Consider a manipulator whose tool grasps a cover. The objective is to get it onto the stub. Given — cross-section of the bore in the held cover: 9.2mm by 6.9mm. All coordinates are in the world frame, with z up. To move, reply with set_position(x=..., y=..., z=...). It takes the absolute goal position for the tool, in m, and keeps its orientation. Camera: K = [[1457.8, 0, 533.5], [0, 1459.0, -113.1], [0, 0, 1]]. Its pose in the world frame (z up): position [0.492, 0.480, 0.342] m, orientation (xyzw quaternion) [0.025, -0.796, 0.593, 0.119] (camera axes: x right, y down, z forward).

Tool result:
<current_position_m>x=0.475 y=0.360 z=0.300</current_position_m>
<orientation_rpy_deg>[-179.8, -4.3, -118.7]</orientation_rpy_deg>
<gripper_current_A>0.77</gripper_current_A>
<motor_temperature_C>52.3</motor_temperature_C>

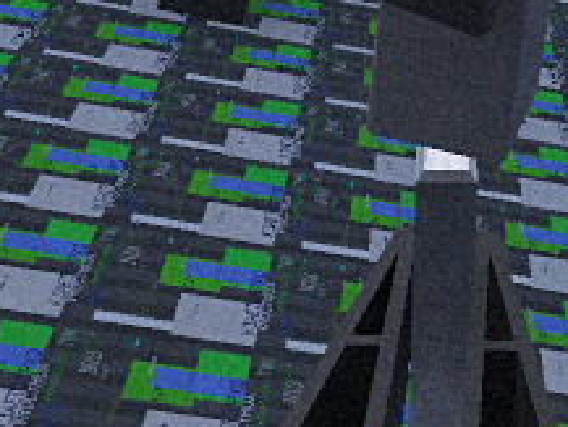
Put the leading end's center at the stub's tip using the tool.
set_position(x=0.473, y=0.349, z=0.290)
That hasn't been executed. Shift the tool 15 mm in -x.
set_position(x=0.460, y=0.360, z=0.300)
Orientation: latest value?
[-179.8, -4.3, -118.7]
